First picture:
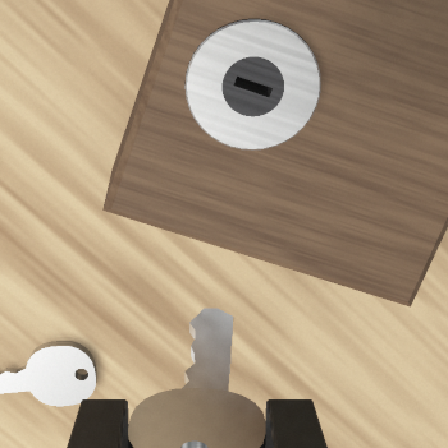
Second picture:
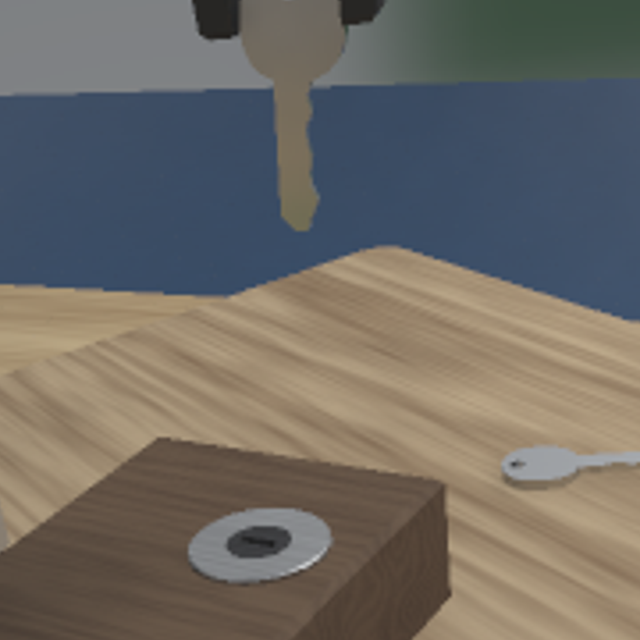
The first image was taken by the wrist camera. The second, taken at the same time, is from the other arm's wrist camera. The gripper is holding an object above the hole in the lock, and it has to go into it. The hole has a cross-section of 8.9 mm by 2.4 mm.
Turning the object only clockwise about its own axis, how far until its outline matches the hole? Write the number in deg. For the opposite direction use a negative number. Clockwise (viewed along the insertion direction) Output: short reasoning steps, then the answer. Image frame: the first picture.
Across its tip, its midline runs from (204, 312) to (217, 313)
Matched to the hole, that would run from (204, 310) to (217, 315)
So it's rolled about 19° anticlockwise
Final answer: 19

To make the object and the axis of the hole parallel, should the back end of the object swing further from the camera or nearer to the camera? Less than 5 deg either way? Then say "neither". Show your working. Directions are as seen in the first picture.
Tip at (210, 313)
30 mm back along its center line: (200, 401)
If it were straight, that would be at (213, 405)
The difference has a component of 4.9 px nearer to the camera
At about 5.48 px/mm, that's 4.9 / 5.48 = 0.9 mm
Its back end leans asin(0.9 / 30) = 2° that way, so its tip points further from the camera
Final answer: neither

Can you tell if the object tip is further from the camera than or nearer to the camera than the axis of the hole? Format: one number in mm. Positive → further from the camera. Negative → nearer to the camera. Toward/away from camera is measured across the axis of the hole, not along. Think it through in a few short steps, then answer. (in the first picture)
The first picture: tip at (210, 313), hole at (253, 86)
The second picture: tip at (302, 228), hole at (258, 541)
Let g be the gap along the axis, d the offset away from the first picture's camera, and s the offset to the right in the first picture
s ≈ -13.1 mm
In the first picture it looks 39.7 mm out along the axis: 0.28 g + 0.96 d + 0.1 s = 39.7
In the second picture it looks 61.9 mm out along the axis: 0.88 g + 0.47 d + 0.09 s = 61.9
Solving: g = 57.9 mm, d = 25.8 mm
Final answer: 25.8
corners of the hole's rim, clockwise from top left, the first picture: (236, 76), (272, 88), (269, 97), (233, 85)
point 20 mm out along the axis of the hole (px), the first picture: (258, 112)
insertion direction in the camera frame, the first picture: [0.00, -0.32, 0.95]
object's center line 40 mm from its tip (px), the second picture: (293, 14)
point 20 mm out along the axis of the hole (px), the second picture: (246, 458)
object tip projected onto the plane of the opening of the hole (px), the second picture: (329, 482)
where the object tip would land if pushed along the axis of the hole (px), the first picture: (207, 196)

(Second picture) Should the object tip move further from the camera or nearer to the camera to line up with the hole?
nearer
